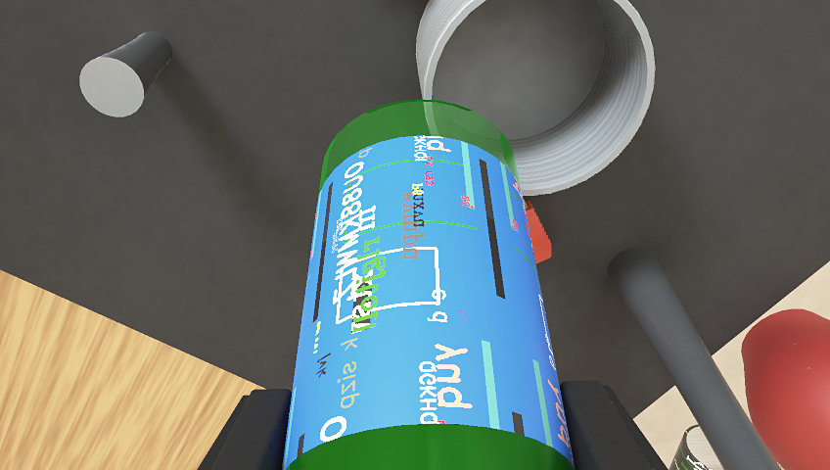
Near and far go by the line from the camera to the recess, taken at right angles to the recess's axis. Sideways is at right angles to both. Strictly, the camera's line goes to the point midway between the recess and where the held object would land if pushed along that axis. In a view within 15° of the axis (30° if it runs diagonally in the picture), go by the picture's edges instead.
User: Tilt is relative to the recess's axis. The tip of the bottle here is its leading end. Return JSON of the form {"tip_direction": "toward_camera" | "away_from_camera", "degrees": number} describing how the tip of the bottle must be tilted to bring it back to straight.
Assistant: {"tip_direction": "away_from_camera", "degrees": 13.4}

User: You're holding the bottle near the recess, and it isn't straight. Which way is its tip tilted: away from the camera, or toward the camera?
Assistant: toward

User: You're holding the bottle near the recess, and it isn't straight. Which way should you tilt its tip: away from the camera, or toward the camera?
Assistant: away

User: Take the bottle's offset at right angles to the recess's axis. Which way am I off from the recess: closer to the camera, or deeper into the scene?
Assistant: Deeper into the scene.

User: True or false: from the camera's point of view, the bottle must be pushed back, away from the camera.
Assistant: False

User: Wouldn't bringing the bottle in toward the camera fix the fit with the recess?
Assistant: Yes

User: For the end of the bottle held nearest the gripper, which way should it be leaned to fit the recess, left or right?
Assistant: right

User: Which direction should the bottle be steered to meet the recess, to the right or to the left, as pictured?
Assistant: It should be steered to the right.
